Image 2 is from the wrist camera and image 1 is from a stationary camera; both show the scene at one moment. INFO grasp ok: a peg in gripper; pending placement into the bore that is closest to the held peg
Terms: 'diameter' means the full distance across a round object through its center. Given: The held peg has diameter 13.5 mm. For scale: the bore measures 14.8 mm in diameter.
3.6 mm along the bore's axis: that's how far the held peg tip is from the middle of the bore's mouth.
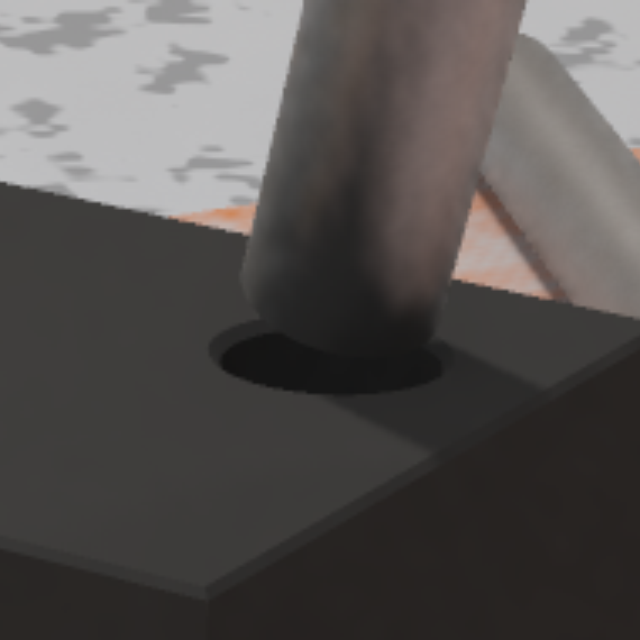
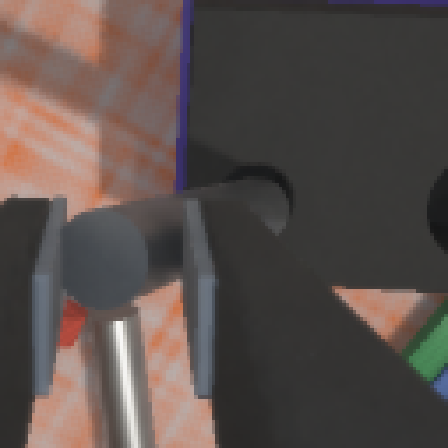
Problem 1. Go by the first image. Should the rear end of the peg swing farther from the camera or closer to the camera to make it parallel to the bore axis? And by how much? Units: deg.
Farther, 16.7°
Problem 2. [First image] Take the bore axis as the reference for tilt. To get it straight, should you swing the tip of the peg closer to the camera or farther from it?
closer
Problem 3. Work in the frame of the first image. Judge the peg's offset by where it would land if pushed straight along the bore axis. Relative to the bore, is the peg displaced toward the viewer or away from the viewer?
Away from the viewer
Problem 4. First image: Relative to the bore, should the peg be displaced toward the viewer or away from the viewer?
Toward the viewer
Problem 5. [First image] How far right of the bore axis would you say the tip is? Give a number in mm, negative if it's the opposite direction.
+1
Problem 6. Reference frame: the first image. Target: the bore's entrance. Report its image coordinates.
(331, 353)
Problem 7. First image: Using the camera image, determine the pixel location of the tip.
(341, 294)
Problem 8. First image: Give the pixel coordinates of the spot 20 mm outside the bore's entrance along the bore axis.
(339, 50)
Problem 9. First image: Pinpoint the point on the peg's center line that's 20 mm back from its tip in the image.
(406, 33)
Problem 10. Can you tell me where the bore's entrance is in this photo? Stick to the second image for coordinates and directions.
(256, 199)
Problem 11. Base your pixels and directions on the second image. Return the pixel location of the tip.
(257, 209)
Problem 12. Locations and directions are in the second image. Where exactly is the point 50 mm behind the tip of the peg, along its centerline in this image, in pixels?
(185, 232)
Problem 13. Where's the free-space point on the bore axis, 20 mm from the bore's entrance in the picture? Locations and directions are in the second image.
(262, 224)
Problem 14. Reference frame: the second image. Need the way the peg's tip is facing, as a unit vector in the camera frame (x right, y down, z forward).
[0.34, -0.02, 0.94]
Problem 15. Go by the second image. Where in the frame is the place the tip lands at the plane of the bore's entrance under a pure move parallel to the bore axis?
(256, 205)
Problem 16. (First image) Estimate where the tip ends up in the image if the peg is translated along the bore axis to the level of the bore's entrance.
(340, 348)
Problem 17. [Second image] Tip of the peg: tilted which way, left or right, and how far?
17.1° to the right
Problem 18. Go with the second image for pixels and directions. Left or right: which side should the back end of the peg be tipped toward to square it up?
Right
